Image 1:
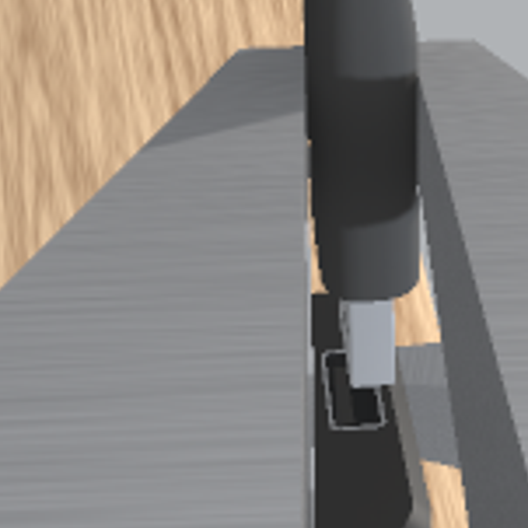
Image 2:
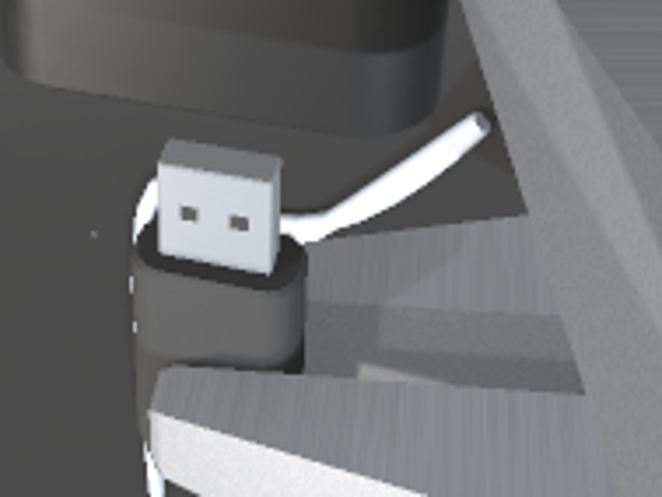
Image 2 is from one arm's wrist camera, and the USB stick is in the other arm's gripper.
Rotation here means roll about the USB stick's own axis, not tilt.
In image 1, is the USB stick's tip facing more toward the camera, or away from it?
away

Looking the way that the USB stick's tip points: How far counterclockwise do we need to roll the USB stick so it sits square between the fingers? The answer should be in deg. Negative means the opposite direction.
-3.8

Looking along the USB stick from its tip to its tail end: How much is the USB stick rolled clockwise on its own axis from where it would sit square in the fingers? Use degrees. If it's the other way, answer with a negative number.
3.8

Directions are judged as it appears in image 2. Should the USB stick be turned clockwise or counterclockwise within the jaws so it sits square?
counterclockwise
